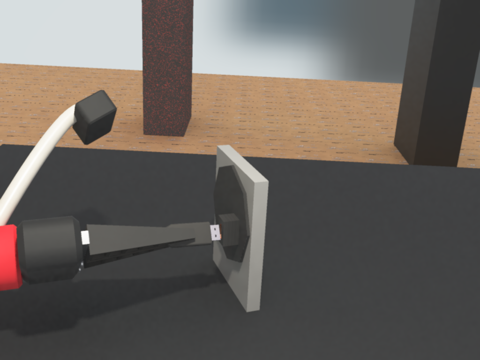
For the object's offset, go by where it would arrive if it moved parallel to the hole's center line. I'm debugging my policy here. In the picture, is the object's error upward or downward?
Downward
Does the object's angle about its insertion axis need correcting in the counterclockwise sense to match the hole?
No.
